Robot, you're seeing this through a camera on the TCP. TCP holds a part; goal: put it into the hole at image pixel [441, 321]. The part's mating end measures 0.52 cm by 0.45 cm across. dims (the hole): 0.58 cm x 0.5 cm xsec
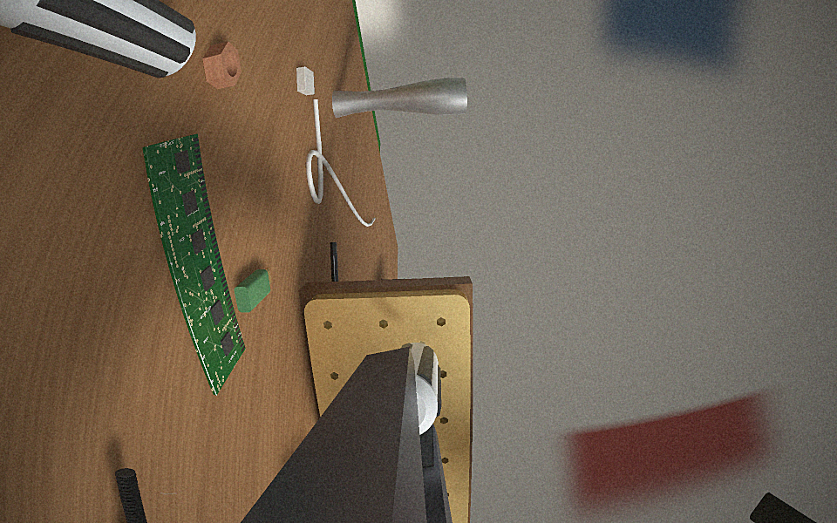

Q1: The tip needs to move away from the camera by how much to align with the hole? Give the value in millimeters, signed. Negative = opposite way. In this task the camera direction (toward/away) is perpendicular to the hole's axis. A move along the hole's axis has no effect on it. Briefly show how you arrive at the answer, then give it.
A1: Tip at (421, 345), hole at (441, 321)
Gap along the axis ≈ 11.4 mm
Pushed straight in, it lands at (421, 337)
Its miss has a component of 15.4 px farther from the camera
Scale that way ≈ 1.6 px/mm
Offset = 15.4 / 1.6 = 9.6 mm
Final answer: -9.6

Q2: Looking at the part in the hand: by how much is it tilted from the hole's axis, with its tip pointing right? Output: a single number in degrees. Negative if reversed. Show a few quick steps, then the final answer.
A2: Tip at (421, 345)
50 mm back along its center line: (416, 361)
If it were straight, that would be at (419, 389)
The difference has a component of 2.2 px left
At about 2.29 px/mm, that's 2.2 / 2.29 = 1.0 mm
Its back end leans asin(1.0 / 50) = 1° that way, so its tip points right
Final answer: 1

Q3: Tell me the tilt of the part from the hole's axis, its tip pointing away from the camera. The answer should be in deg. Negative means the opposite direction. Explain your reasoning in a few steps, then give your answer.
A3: If it were straight, the part would be seen about 23° from end-on
It's seen about 8° from end-on
Its back end leans 23 - 8 = 15° closer to the camera, so its tip points farther from the camera
Final answer: 15

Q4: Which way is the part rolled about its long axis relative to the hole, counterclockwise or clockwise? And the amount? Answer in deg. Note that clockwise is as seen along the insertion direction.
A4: Hard to tell from this view: somewhere between 7° clockwise and 21° counterclockwise. A closer look or another angle would help.

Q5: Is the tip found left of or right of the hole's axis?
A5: left

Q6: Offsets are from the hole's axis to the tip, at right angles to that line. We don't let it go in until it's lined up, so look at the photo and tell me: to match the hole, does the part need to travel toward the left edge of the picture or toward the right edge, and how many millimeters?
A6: Toward the right edge, 11.2 mm
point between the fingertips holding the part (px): (404, 395)
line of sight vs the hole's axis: 20°
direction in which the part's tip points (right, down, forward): [0.05, 0.07, 1.00]
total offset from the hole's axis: 14.8 mm
